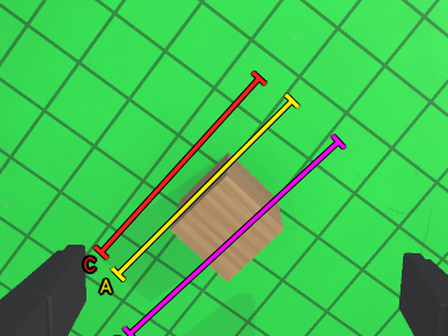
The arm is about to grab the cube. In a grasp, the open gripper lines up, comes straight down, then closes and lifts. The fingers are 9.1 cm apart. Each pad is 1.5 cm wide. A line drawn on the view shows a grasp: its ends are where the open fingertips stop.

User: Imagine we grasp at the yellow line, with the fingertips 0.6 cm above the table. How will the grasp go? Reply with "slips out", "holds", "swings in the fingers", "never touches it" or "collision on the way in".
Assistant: holds
